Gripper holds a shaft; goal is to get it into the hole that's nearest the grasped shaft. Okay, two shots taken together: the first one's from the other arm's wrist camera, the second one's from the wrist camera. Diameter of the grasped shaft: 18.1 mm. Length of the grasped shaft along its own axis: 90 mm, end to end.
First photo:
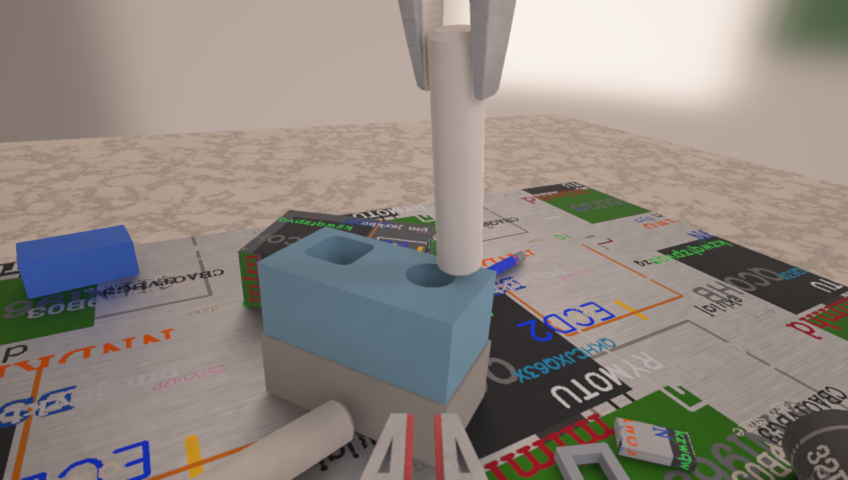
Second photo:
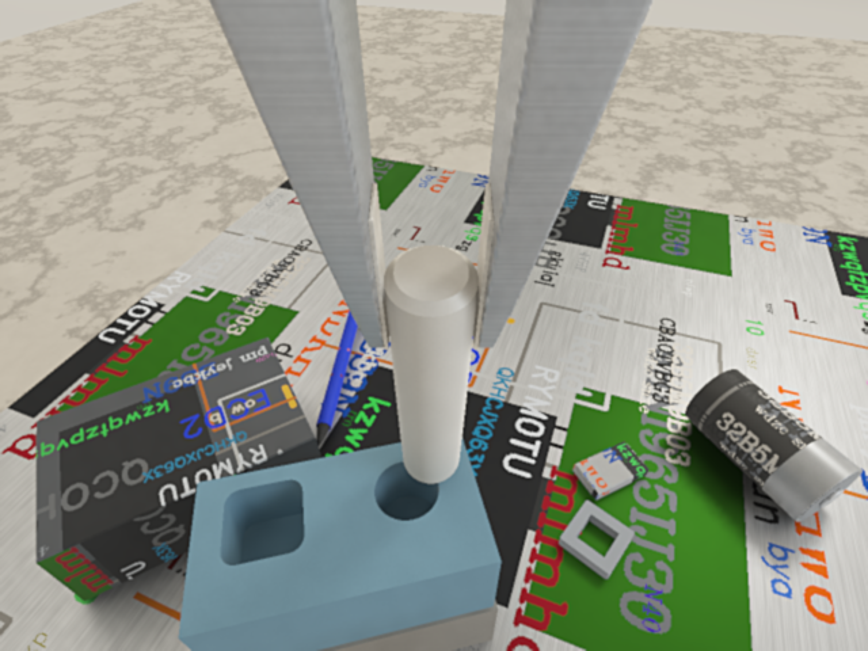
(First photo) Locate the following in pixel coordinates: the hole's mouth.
(430, 275)
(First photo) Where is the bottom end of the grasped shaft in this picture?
(459, 265)
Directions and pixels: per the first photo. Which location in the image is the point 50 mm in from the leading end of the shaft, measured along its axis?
(458, 150)
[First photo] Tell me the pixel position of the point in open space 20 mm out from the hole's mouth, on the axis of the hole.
(433, 229)
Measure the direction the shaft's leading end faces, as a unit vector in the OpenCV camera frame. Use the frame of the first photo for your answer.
[0.05, 0.84, 0.54]
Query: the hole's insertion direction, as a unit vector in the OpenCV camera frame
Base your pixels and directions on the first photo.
[-0.05, 0.91, 0.41]
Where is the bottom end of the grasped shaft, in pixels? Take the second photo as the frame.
(431, 457)
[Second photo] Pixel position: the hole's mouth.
(406, 489)
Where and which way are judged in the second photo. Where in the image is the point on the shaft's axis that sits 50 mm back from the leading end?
(431, 379)
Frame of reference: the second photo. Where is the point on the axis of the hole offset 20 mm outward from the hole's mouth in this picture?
(403, 454)
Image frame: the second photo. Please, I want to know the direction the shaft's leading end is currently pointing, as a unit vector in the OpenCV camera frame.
[0.00, 0.60, 0.80]
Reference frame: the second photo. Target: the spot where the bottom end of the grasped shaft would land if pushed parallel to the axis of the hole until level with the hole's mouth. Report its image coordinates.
(431, 464)
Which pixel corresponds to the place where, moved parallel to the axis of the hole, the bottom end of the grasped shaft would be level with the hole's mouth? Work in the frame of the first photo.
(458, 273)
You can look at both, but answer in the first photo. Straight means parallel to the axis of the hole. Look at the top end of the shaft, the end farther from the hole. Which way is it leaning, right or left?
Left
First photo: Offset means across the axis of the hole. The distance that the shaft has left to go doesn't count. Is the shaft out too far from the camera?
Yes
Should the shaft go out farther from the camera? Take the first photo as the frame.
No
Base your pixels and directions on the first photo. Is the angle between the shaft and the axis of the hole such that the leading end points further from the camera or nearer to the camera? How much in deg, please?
Further, 9°
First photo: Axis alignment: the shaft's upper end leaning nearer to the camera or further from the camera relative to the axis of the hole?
Nearer
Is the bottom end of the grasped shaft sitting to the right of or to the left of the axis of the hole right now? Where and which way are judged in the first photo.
Right
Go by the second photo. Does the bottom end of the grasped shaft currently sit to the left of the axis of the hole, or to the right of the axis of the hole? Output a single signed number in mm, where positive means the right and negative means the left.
8
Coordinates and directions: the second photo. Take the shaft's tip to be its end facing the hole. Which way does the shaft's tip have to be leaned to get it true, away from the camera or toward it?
Toward
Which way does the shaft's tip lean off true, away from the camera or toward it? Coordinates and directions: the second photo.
Away
